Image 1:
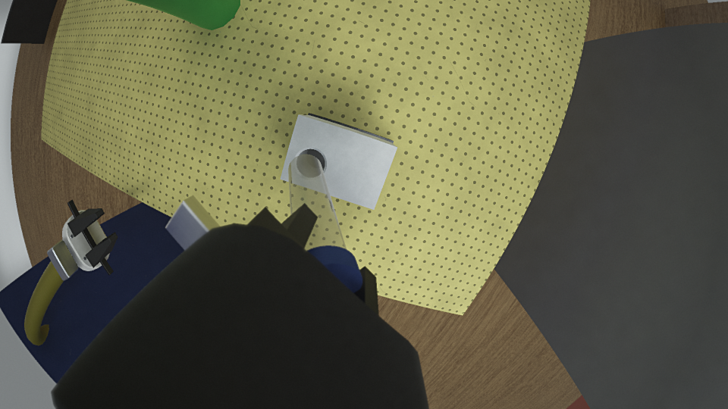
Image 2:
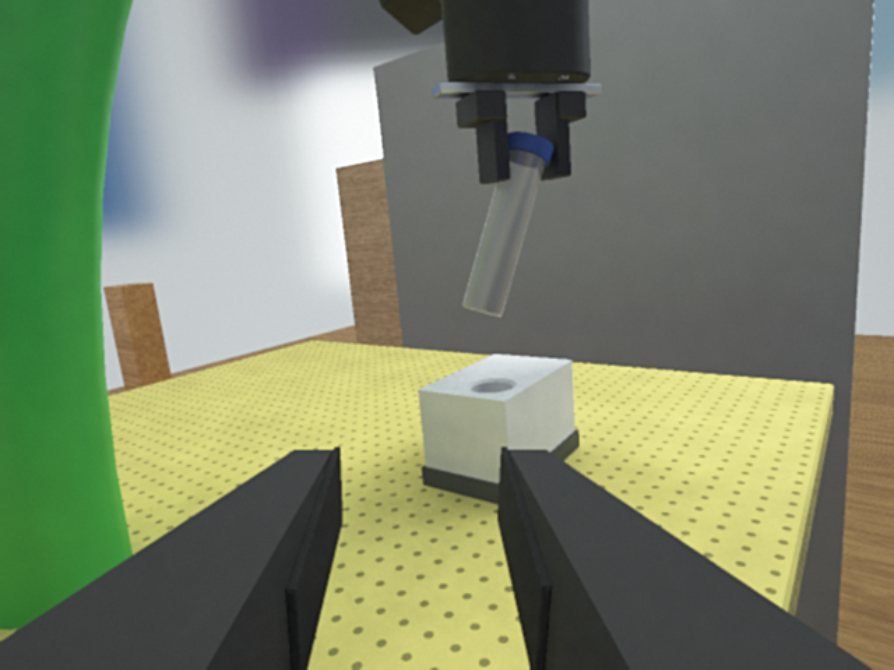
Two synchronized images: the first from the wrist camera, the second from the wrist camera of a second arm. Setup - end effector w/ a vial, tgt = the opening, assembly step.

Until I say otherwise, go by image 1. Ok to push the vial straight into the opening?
No. Tilt the vial's back end 15° to the left and 17° toward the top of the picture, pivoting on its tip. Move the vial 5 mm to the left and 4 mm toward the bottom of the picture. Then guide it straight in.

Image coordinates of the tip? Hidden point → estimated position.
[304, 169]

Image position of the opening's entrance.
[310, 163]

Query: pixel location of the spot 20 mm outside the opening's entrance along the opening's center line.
[305, 167]

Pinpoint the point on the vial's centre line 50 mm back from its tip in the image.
[311, 208]

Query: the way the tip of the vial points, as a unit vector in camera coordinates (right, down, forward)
[-0.27, -0.57, 0.78]

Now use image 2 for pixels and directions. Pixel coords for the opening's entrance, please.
[491, 385]

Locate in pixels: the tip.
[481, 311]

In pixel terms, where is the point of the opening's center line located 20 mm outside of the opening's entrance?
[489, 354]

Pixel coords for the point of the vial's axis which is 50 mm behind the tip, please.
[503, 233]

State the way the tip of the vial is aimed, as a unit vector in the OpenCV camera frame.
[-0.27, 0.96, 0.02]

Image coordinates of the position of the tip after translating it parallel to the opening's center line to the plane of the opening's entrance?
[487, 382]

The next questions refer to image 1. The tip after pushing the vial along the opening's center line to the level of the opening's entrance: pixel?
[315, 159]

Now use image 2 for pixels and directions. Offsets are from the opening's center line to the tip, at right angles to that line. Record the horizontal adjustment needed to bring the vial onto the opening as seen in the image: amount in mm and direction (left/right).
3 mm right

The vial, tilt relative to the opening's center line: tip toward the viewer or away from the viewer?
toward

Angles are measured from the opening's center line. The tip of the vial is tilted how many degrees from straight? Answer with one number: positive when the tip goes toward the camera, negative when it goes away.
+11°

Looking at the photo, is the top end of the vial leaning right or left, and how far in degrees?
Right, 20°

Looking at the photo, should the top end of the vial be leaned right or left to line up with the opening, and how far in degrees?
Left, 20°
